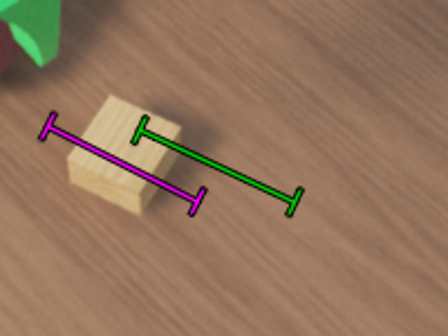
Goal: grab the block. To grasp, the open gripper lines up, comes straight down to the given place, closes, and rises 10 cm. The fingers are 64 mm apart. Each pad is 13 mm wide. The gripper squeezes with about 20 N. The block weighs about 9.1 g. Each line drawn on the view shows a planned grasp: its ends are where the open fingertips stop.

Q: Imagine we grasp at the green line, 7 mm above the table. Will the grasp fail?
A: Yes
